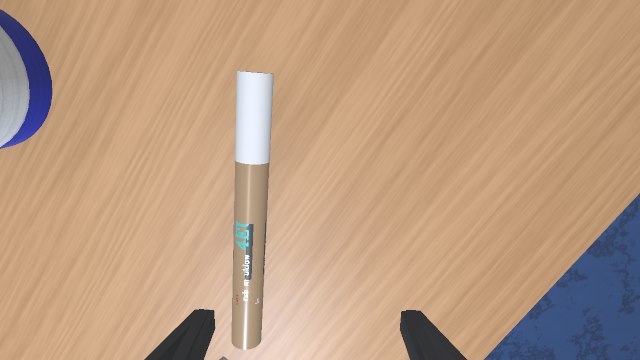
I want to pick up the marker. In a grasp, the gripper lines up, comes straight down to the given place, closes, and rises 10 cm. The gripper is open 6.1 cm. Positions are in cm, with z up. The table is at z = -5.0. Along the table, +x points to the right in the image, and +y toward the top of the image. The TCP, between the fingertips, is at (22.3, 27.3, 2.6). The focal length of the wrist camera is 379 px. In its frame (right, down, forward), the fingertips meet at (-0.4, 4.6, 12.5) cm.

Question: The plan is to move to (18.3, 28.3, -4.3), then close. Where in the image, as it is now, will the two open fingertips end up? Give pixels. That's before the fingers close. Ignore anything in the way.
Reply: (165, 215) and (289, 217)

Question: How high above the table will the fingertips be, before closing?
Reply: 0.7 cm

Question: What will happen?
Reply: It's held firmly, and lifts cleanly.
